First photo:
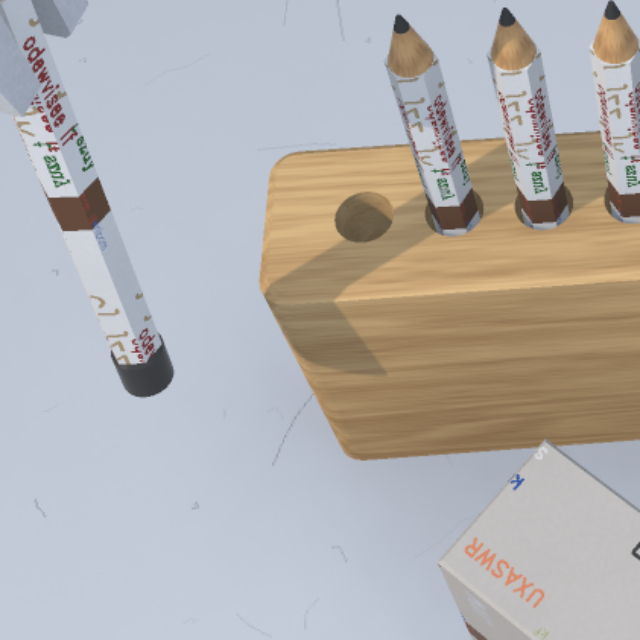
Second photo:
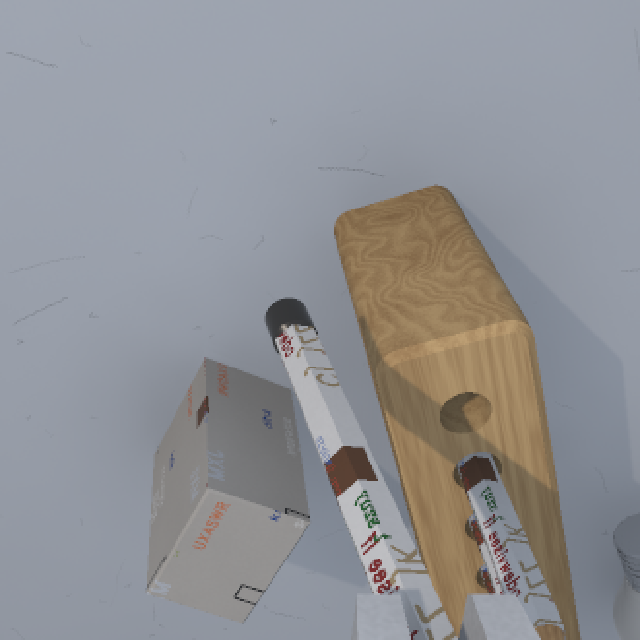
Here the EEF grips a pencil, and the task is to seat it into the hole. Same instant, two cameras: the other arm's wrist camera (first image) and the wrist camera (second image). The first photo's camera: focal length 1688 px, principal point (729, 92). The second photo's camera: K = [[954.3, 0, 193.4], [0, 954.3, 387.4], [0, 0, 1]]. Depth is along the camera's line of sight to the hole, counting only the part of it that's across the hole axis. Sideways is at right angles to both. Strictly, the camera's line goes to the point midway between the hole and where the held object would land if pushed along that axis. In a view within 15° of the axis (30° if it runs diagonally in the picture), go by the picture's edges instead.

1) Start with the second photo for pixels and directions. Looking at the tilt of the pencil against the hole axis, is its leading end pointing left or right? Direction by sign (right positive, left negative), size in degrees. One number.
-7
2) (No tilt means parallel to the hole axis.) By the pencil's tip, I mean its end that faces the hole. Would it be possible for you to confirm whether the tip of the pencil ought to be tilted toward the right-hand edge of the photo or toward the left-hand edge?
It ought to be tilted toward the right-hand edge.
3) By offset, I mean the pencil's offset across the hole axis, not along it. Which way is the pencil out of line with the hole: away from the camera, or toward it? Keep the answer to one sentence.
It is out of line toward the camera.
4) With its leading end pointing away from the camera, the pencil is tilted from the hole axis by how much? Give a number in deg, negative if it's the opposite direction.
-4
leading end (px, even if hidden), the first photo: (149, 379)
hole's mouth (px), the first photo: (364, 216)
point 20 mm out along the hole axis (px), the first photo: (339, 151)
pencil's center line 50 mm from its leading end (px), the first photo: (67, 174)
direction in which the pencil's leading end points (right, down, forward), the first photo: [-0.04, 0.66, 0.75]
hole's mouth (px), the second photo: (465, 413)
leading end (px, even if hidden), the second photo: (285, 314)
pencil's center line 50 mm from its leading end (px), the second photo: (365, 503)
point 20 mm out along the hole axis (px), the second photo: (493, 480)
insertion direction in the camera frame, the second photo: [0.00, -0.55, 0.83]
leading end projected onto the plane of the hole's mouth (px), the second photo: (284, 312)
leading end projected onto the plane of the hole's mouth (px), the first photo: (150, 380)
